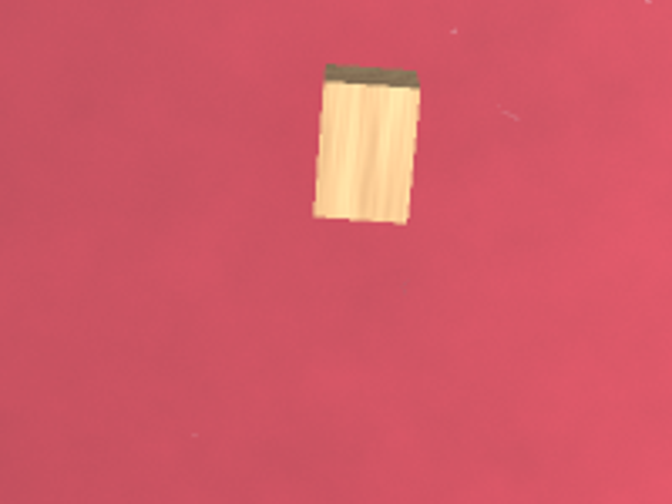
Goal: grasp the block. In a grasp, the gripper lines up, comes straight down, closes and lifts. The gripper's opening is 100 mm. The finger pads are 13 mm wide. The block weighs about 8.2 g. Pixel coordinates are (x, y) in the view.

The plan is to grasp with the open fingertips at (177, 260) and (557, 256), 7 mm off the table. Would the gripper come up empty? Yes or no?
Yes
